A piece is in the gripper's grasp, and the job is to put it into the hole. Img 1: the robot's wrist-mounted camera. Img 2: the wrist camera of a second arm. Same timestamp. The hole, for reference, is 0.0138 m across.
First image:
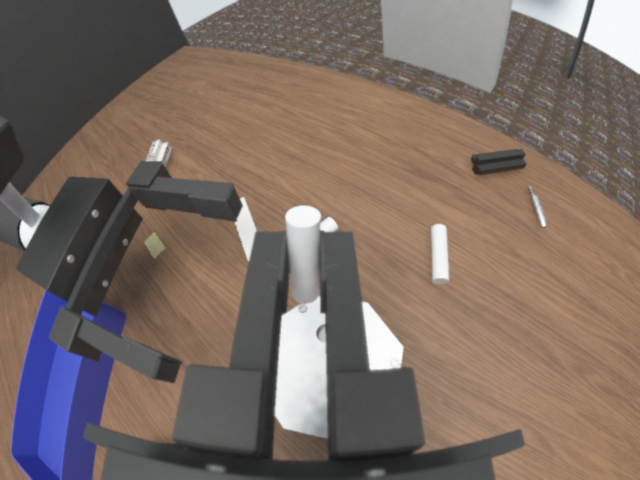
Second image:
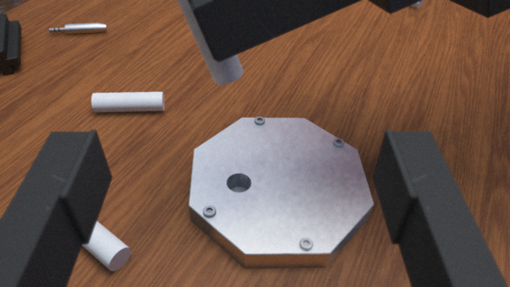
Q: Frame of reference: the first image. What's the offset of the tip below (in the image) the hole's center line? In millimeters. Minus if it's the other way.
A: -6

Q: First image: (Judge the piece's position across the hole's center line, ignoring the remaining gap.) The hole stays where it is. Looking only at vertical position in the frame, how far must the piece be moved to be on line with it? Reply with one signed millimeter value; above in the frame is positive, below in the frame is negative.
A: -6 mm

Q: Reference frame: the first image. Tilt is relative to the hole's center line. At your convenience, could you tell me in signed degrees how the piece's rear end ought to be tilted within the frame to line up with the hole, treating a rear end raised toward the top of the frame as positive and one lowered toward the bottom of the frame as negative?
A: -19°

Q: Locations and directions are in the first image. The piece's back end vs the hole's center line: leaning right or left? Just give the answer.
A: right

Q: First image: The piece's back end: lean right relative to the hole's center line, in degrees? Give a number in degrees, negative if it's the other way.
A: +9

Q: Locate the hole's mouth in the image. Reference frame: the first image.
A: [325, 333]

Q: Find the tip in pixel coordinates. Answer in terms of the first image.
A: [305, 292]

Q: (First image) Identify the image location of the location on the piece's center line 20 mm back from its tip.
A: [304, 264]

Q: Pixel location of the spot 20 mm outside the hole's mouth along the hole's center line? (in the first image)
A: [321, 327]

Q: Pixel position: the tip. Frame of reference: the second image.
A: [228, 75]

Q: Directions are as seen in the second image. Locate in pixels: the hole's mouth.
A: [238, 182]

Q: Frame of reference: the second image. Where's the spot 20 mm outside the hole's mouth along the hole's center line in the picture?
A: [239, 158]

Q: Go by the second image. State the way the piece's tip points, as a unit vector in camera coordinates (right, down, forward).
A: [0.32, 0.72, 0.61]

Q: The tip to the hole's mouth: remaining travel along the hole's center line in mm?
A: 72 mm

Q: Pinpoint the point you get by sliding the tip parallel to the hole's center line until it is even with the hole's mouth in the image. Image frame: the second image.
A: [228, 184]

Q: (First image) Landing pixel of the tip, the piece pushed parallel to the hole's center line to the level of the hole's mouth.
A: [325, 325]

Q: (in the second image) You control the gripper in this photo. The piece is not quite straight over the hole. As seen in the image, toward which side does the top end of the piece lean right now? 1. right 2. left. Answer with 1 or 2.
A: 2
